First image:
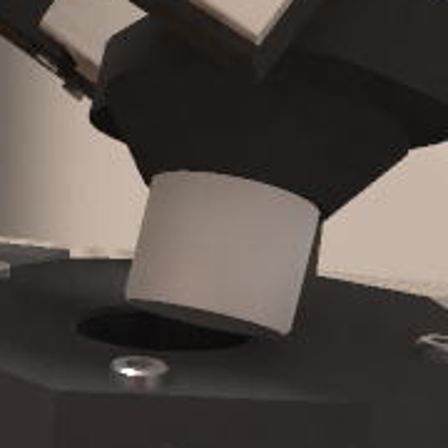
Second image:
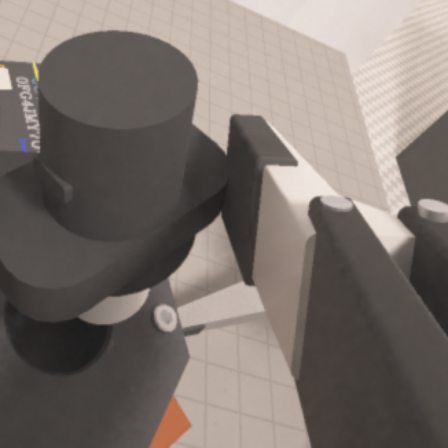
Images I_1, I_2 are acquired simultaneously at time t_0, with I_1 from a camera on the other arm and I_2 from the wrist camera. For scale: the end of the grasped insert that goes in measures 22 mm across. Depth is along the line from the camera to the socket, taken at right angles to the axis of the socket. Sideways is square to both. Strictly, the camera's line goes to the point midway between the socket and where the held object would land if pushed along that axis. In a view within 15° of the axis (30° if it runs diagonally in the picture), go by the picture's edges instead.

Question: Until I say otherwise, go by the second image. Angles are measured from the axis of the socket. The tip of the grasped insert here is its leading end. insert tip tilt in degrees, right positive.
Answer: 20
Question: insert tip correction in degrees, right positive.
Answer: -20
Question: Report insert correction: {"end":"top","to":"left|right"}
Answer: {"end":"top","to":"right"}
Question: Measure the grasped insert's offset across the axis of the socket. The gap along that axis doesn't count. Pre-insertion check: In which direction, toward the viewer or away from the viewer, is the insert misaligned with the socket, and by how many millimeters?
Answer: Away from the viewer, 11.3 mm
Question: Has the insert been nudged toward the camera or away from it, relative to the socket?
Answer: Away from it
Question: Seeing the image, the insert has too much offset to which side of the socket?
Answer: The right
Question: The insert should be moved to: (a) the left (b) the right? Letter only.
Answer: a
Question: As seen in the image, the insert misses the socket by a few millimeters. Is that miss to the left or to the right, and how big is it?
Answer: To the right, 3.9 mm
